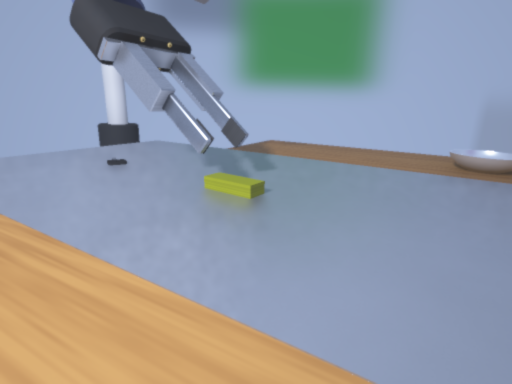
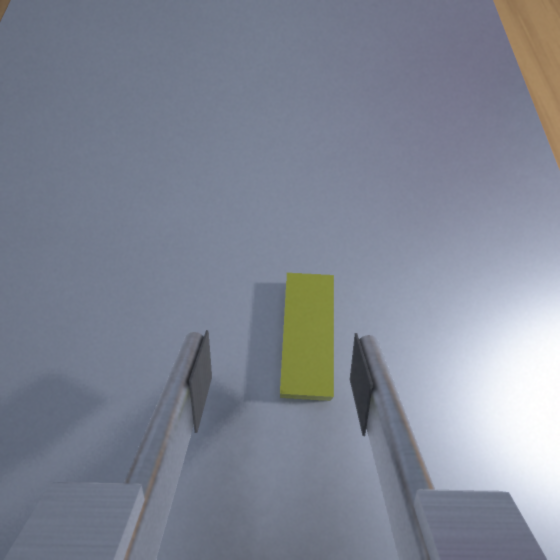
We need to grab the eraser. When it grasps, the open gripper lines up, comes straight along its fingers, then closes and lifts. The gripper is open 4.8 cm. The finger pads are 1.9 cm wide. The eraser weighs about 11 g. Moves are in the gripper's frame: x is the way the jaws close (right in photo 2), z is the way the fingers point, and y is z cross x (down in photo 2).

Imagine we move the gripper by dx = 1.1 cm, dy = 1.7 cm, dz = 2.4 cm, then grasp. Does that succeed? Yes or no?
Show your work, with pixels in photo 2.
Open fingertips: (248, 352) and (364, 354)
Their height above the table: 1.2 cm
Way in: clear.
The fingers overlap it by 1.1 cm from their tips.
Width at the pads: 2.1 cm
Once gripped, the pads press on it head-on.
Weight: about 11 g
Center of mass: (307, 334)
The pads can hold that.
Answer: Yes
